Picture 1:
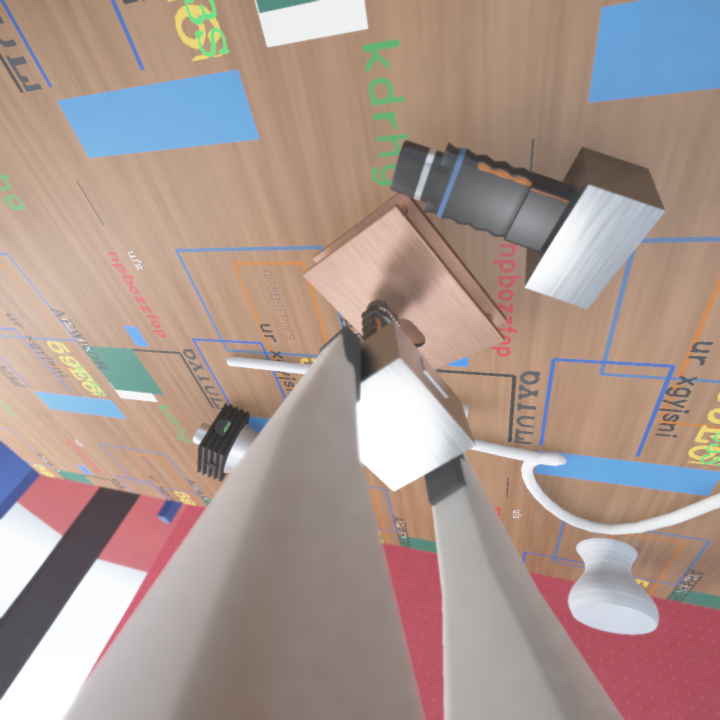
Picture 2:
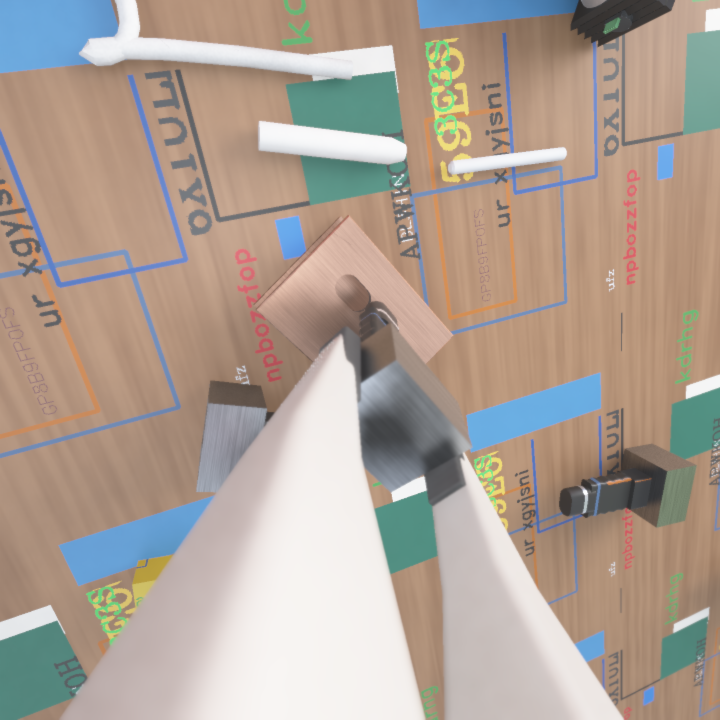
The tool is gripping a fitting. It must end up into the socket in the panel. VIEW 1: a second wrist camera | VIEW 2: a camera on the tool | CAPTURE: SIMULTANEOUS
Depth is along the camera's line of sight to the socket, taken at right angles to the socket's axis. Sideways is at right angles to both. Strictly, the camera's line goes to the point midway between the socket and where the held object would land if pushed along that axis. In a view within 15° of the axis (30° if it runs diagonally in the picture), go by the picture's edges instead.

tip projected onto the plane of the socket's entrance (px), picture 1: (384, 311)
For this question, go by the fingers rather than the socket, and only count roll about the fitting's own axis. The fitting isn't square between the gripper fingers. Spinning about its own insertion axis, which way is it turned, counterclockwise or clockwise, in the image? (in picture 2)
clockwise
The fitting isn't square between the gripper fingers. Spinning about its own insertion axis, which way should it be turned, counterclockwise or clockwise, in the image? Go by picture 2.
counterclockwise
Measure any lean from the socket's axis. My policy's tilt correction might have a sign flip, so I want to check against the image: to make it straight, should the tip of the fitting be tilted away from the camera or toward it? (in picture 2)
The tip should be tilted toward the camera.
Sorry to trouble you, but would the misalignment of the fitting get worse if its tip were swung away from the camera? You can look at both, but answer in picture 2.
Yes
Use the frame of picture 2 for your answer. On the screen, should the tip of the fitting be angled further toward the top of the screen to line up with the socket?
No
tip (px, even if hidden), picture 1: (382, 315)
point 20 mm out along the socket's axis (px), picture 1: (398, 367)
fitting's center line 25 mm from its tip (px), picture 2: (384, 347)
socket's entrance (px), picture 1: (408, 333)
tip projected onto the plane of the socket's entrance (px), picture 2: (378, 315)
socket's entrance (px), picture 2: (353, 293)
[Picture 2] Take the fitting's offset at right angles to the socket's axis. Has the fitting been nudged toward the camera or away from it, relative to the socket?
Away from it
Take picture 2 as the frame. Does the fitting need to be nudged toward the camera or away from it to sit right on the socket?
Toward it
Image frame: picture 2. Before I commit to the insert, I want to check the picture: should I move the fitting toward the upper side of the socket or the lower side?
Move it toward the upper side in the picture.
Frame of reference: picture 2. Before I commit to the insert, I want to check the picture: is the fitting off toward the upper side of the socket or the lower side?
It's off toward the lower side in the picture.
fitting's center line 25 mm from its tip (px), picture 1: (386, 345)
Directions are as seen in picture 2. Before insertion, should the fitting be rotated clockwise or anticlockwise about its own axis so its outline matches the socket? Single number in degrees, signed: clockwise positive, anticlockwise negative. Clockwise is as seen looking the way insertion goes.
-3
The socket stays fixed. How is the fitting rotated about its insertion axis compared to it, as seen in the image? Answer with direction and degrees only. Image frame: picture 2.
clockwise 3 degrees
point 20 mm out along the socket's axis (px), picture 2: (368, 300)
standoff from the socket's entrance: 2.7 mm
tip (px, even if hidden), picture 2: (380, 316)
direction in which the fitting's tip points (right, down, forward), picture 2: [-0.01, -0.51, 0.86]
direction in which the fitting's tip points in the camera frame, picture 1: [-0.01, -0.51, 0.86]
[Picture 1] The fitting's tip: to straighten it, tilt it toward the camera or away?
Toward, by 18°.
